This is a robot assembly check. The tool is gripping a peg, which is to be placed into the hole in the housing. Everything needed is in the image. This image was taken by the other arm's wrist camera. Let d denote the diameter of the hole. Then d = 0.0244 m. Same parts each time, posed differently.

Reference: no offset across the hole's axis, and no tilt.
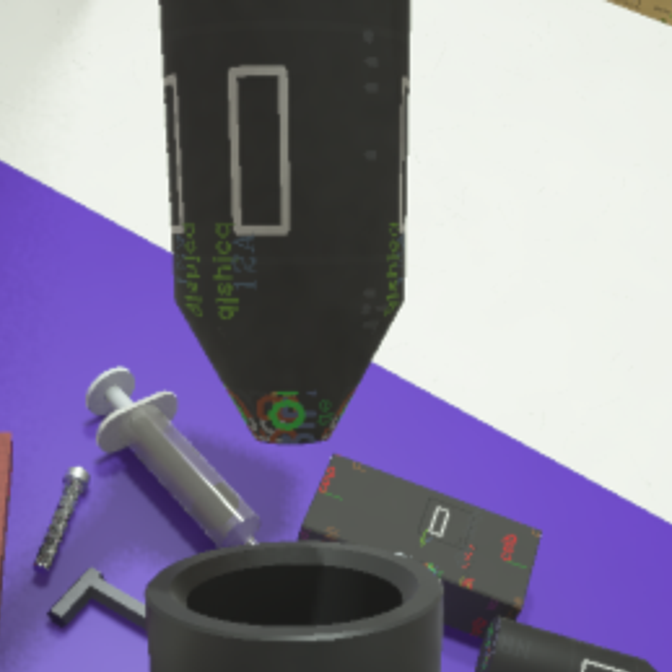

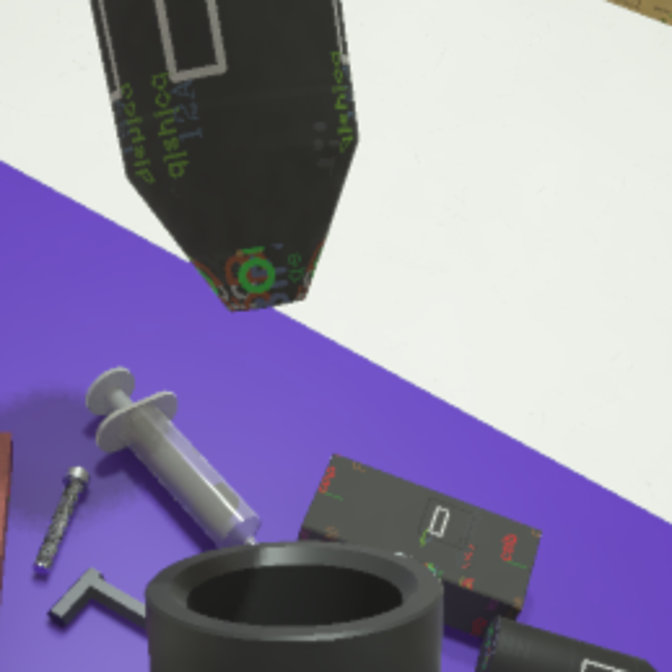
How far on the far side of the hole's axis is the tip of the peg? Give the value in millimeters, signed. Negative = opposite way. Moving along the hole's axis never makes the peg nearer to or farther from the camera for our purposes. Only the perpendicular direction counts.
2.0

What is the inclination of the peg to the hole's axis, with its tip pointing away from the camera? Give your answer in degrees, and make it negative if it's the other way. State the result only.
0

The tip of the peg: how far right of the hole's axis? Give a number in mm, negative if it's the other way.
-2.3

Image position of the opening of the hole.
(294, 582)

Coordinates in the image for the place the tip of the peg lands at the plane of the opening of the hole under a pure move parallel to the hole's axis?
(273, 577)

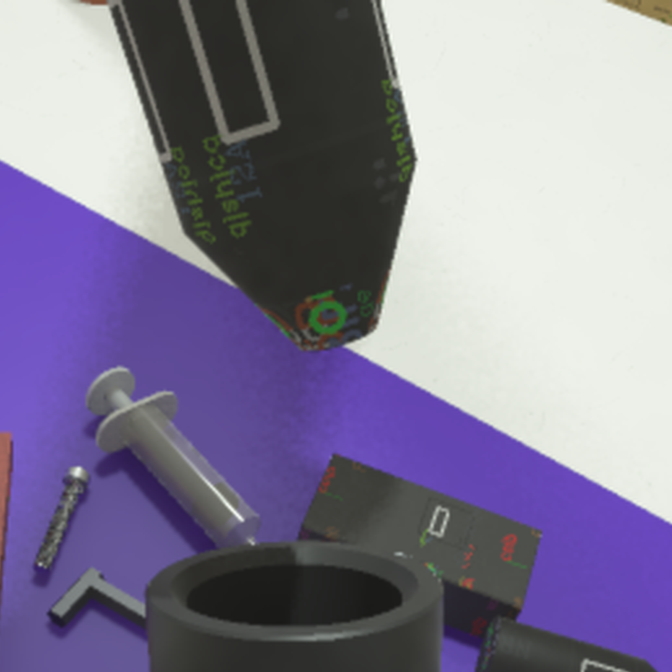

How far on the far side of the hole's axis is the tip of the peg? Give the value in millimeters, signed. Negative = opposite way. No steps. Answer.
-1.5

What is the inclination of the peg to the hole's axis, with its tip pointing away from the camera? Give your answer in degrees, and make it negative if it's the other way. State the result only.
6

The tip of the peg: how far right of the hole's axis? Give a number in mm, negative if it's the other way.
4.9

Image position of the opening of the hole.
(294, 582)

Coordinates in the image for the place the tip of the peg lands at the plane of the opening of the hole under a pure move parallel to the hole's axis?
(338, 586)

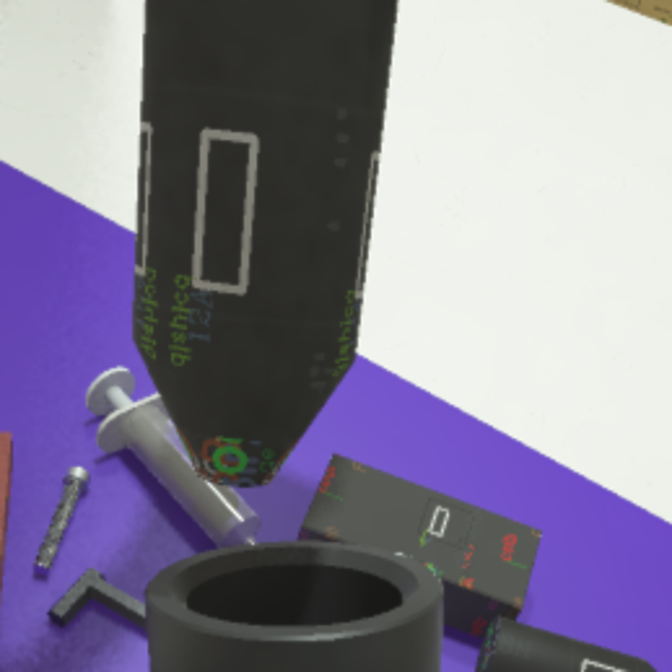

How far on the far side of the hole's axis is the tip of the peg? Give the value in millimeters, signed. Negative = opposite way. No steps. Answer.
2.0

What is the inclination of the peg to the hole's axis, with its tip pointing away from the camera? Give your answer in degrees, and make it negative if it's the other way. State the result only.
2

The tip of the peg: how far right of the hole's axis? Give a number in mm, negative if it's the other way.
-6.3

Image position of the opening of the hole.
(294, 582)

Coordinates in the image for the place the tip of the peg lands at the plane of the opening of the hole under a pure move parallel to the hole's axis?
(238, 578)

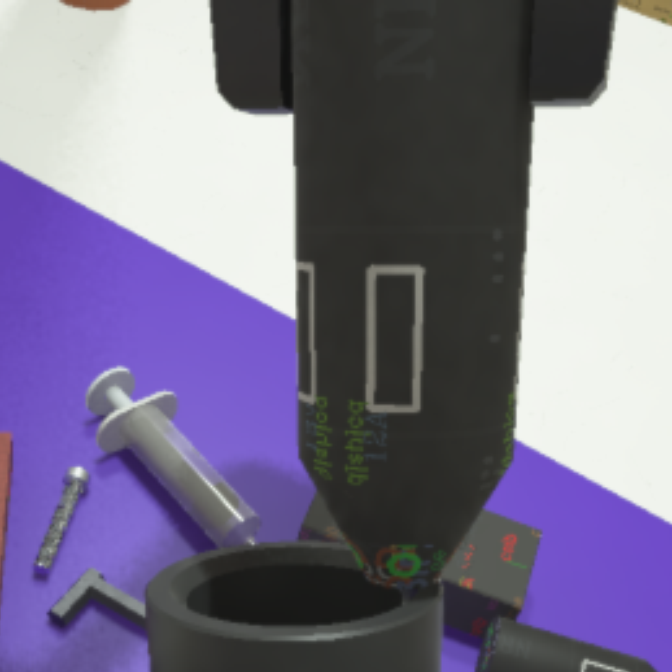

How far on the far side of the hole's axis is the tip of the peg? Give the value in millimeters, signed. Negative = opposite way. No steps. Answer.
1.6

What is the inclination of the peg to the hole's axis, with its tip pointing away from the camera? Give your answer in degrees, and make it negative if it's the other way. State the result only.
0

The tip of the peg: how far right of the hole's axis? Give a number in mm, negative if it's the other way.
12.2

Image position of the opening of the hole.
(294, 582)

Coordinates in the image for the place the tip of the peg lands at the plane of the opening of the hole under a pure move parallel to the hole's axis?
(402, 578)

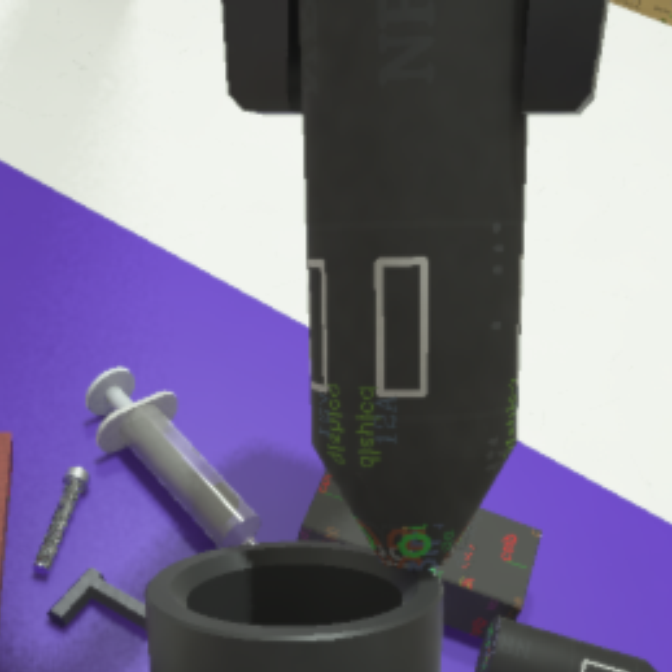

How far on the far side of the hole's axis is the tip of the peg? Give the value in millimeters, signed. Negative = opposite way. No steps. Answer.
7.8

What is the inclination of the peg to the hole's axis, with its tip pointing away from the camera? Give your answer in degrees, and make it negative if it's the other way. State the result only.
-2

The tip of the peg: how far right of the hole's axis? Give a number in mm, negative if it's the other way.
13.7

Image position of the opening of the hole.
(294, 582)

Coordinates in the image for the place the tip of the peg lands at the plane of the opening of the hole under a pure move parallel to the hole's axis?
(413, 561)

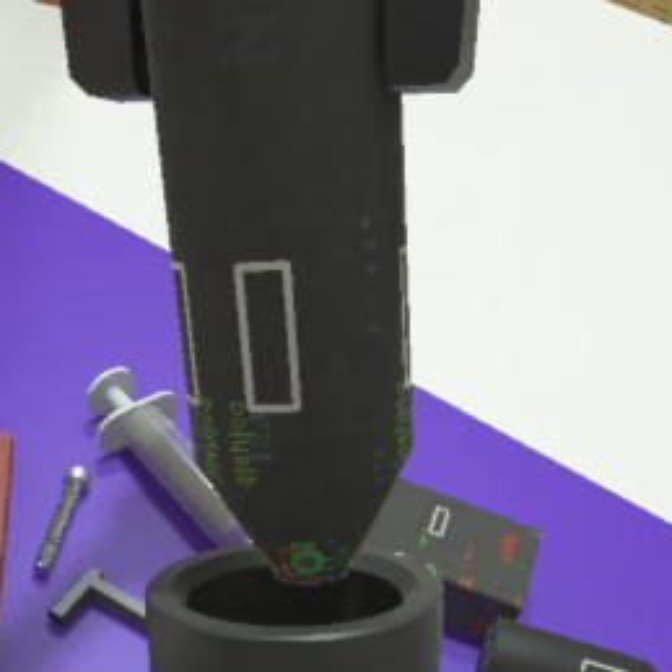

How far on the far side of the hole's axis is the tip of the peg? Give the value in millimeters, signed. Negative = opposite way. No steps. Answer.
-0.2

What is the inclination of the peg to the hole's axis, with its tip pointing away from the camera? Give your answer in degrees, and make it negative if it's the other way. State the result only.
2

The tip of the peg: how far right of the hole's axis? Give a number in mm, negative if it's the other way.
2.1

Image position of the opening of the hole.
(294, 582)

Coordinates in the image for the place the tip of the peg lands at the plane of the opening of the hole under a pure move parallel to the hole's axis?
(312, 582)

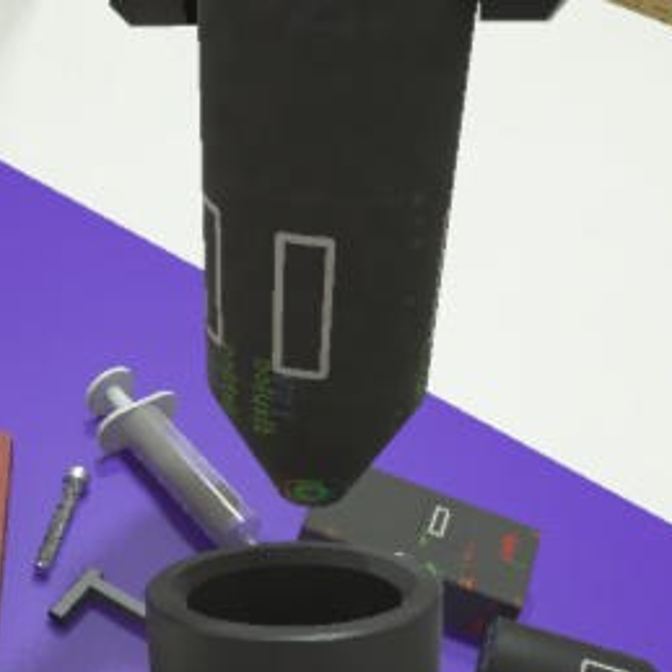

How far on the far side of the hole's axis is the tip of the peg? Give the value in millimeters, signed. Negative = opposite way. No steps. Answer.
6.6

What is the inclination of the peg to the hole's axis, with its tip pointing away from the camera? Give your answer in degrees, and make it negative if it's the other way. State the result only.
22

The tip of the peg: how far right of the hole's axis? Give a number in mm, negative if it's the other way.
2.1

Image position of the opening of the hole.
(294, 582)

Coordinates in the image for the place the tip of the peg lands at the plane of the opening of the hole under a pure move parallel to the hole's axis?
(312, 564)
